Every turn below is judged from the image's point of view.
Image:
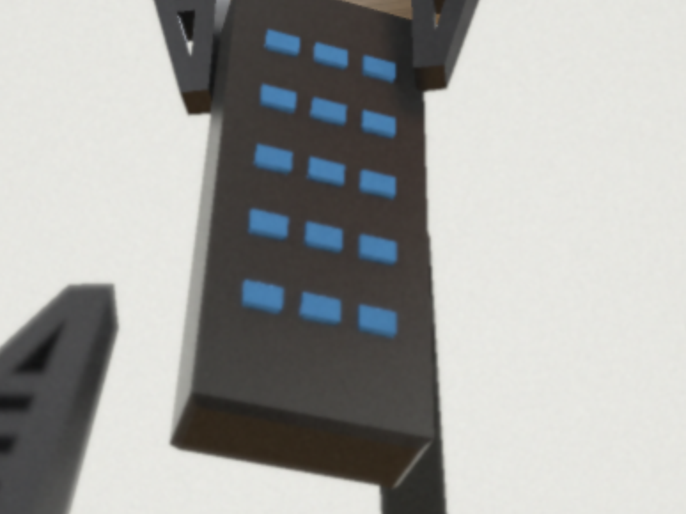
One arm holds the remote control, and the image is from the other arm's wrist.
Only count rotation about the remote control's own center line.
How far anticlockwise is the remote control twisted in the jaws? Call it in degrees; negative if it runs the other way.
-27
